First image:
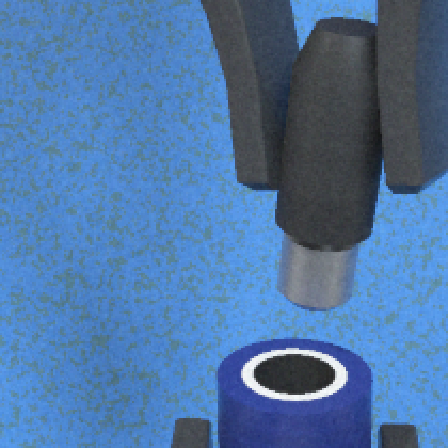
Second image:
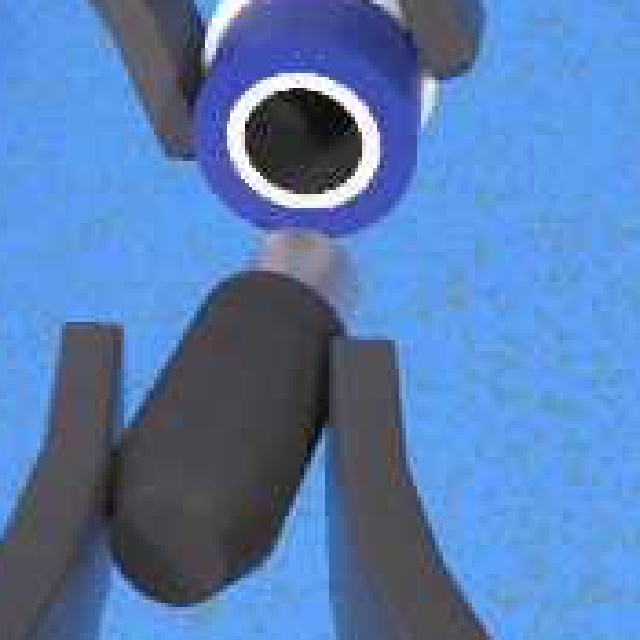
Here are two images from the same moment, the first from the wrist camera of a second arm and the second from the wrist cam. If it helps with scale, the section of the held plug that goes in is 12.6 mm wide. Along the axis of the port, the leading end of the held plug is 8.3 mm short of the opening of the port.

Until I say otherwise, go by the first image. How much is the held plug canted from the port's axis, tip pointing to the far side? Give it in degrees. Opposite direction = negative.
6

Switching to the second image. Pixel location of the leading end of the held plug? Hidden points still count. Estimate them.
(308, 273)

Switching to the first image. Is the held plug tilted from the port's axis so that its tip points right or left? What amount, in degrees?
6° left

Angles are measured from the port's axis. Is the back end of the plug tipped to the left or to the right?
right

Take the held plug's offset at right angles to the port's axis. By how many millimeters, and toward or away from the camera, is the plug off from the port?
10.7 mm away from the camera.

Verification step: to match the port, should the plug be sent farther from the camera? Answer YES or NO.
NO

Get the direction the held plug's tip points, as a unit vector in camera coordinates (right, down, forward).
[-0.09, 0.93, 0.37]

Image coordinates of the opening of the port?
(294, 373)

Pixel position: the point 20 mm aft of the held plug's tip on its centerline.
(328, 189)

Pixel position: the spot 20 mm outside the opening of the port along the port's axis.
(294, 256)

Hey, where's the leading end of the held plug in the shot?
(313, 297)

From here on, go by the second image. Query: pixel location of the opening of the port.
(302, 142)

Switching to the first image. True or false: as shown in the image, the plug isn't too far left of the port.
True

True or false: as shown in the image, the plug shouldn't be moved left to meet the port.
False

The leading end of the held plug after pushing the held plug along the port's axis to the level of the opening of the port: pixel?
(312, 343)

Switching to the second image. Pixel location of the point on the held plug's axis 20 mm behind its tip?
(256, 375)

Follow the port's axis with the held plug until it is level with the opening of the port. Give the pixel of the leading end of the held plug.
(316, 231)

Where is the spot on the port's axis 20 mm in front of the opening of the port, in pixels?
(280, 241)
